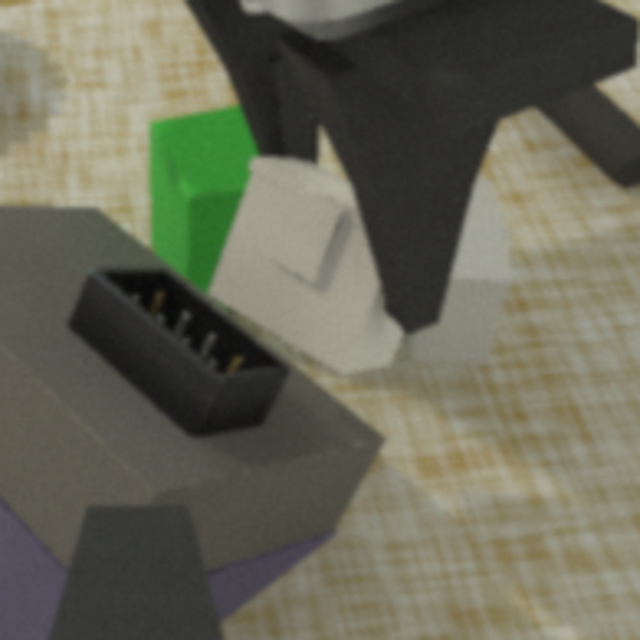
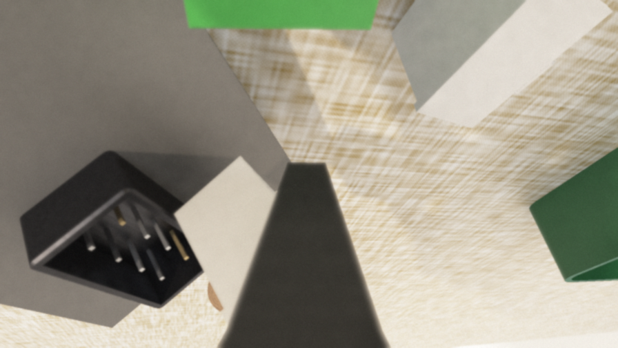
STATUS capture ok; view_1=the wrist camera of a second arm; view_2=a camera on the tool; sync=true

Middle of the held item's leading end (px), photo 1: (297, 330)
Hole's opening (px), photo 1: (190, 318)
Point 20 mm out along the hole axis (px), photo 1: (244, 202)
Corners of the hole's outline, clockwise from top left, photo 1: (98, 271), (164, 269), (283, 365), (220, 374)
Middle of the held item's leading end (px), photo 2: (248, 218)
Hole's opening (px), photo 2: (147, 259)
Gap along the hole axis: 1.6 mm
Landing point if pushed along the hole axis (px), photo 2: (244, 212)
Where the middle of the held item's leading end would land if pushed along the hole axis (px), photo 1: (293, 339)

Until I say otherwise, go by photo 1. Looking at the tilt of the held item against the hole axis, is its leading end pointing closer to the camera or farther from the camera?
Closer

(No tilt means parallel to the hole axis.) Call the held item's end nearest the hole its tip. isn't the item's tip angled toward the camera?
yes

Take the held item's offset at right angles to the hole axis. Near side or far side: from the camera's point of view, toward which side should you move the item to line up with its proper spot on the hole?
Near side

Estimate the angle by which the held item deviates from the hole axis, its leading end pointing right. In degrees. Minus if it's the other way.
4.8

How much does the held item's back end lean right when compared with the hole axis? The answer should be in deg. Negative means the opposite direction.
-4.8

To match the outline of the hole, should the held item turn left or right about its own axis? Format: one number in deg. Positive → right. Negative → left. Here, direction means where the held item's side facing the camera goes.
-2.7

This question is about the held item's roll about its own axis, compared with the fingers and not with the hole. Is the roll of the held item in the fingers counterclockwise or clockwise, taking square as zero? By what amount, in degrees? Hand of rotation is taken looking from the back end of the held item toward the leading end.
Counterclockwise, 24.9 degrees

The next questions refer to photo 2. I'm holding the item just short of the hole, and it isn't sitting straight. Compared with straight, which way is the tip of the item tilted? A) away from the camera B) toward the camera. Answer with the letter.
A

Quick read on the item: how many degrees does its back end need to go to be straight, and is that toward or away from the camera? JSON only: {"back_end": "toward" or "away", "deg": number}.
{"back_end": "away", "deg": 5.7}
